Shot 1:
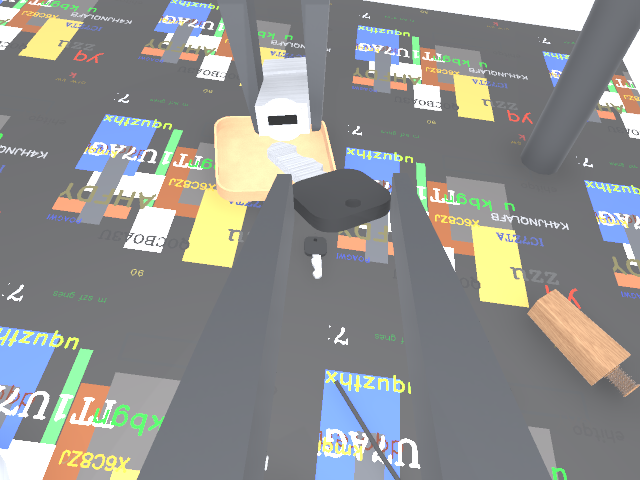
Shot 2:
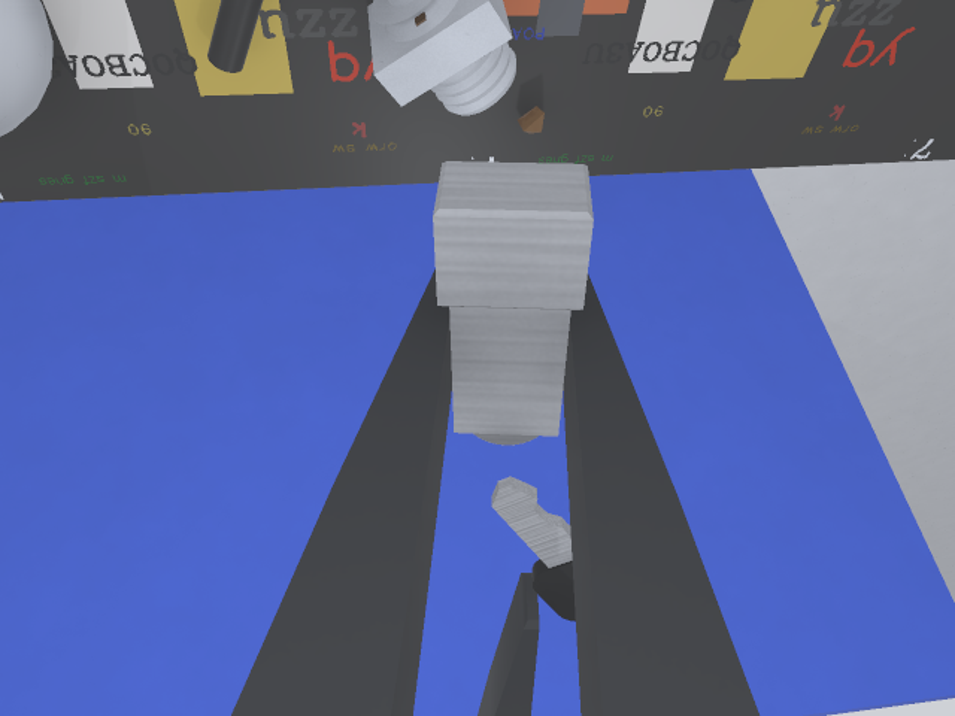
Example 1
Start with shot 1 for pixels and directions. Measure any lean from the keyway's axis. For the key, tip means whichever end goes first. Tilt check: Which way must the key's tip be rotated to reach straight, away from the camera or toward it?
The tip must be rotated 11.5° toward the camera.
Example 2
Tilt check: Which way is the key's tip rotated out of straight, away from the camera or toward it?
The tip is rotated 11.5° away from the camera.
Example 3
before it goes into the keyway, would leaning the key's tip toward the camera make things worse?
no
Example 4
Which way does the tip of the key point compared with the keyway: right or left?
Left
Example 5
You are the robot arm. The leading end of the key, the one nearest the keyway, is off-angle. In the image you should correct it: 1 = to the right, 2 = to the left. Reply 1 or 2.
1
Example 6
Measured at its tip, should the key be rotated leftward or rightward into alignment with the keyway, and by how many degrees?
Rightward, 29.3°
